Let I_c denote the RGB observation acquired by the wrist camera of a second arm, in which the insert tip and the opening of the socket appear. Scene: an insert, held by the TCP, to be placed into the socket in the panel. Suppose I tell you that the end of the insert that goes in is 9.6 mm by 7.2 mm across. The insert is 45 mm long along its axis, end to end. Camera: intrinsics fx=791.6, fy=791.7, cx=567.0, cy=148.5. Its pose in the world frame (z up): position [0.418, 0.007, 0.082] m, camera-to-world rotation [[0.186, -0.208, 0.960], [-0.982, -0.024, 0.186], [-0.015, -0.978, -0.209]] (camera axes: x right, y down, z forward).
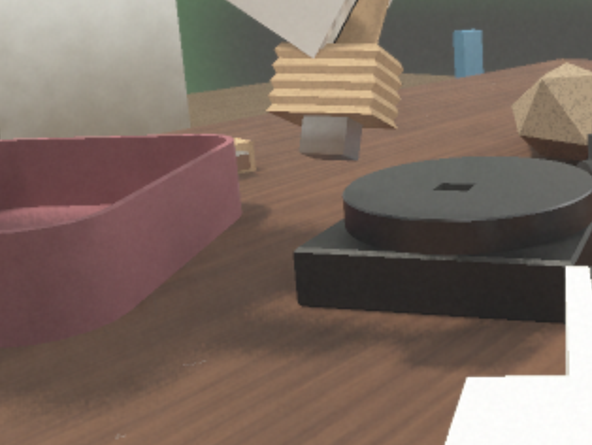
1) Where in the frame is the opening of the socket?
(454, 187)
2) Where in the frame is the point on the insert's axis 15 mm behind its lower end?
(337, 86)
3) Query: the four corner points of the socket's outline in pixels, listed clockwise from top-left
(432, 189), (442, 183), (475, 184), (467, 191)
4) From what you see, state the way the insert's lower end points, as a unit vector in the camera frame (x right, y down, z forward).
[-0.07, 0.98, -0.19]
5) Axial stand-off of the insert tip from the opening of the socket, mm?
21.7 mm
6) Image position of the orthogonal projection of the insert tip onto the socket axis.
(450, 110)
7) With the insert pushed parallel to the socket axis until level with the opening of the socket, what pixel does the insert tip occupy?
(336, 258)
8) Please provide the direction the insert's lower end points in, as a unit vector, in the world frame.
[-0.39, 0.01, -0.92]
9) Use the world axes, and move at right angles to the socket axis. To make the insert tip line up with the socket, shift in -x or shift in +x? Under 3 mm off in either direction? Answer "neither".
+x
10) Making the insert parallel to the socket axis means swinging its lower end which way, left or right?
Right
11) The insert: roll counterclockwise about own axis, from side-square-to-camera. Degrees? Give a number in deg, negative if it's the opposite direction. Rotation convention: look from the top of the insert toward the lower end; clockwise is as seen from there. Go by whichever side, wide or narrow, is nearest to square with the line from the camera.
-27.4
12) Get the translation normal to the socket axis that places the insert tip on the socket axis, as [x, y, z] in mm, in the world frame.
[59.4, -5.7, 0.0]
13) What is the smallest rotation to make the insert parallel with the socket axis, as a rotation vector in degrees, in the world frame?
[0, -23, 0]
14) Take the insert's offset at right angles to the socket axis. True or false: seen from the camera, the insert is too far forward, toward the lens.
True
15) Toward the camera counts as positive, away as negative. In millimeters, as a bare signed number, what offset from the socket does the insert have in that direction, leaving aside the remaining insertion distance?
52.3
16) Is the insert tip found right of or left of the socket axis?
Left
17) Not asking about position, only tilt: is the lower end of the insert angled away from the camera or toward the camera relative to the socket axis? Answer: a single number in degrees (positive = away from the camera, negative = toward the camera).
-21.4
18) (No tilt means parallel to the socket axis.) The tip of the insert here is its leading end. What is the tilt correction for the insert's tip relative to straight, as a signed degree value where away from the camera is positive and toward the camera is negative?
+21.4°
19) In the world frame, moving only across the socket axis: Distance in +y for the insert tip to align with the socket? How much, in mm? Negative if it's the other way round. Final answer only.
-5.7
